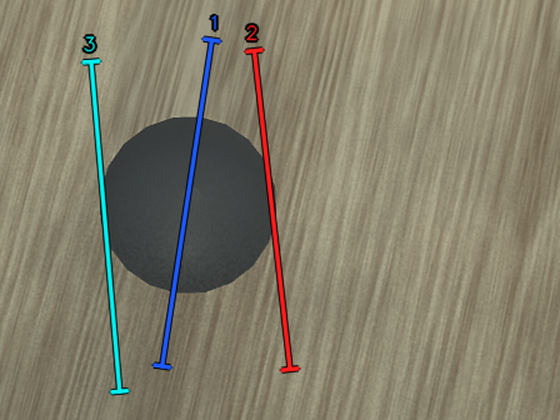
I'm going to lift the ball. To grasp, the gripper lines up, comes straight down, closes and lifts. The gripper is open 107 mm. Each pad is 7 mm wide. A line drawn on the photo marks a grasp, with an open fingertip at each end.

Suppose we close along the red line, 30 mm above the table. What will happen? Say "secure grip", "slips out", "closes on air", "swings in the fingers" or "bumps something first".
slips out
